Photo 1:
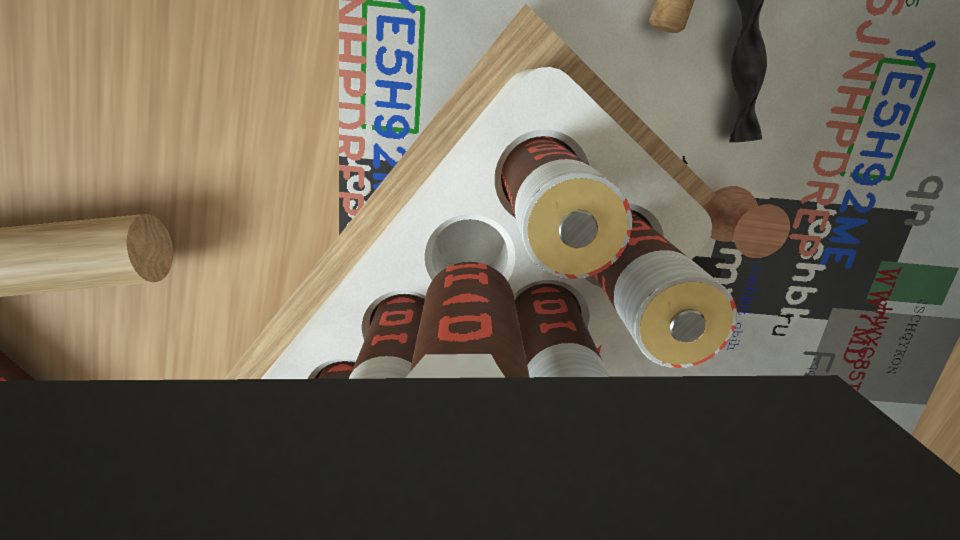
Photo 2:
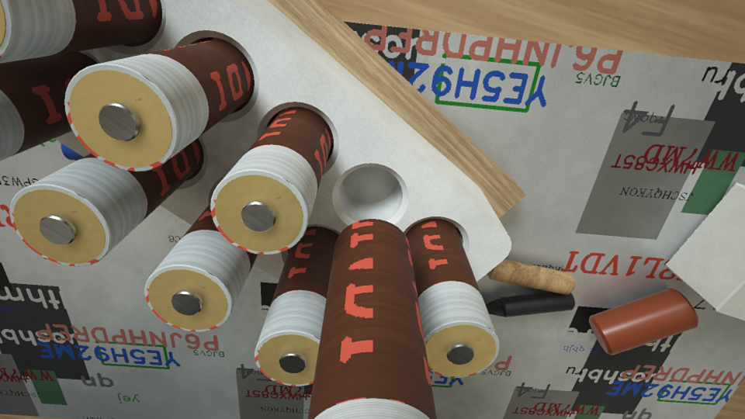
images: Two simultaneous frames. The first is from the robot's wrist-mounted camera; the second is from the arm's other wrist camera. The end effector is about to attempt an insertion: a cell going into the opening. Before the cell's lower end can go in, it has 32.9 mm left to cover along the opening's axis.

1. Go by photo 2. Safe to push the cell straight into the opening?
Yes. It's lined up and straight, so slide it straight in.

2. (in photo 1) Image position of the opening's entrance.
(469, 258)

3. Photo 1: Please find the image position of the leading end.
(469, 302)

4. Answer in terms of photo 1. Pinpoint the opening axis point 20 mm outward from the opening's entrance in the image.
(469, 284)

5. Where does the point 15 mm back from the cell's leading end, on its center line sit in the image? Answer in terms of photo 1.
(469, 332)

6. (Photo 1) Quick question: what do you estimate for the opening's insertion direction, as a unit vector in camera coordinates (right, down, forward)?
[-0.02, -0.35, 0.94]

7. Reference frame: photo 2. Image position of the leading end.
(372, 251)

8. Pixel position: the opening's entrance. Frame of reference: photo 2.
(370, 199)

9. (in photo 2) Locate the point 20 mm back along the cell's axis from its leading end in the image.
(372, 298)

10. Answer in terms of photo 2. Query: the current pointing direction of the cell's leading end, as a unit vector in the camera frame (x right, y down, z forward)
[0.00, -0.46, 0.89]

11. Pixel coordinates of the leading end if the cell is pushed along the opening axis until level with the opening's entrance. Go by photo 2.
(372, 199)

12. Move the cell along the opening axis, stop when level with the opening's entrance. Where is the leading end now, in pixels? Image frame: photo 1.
(469, 256)
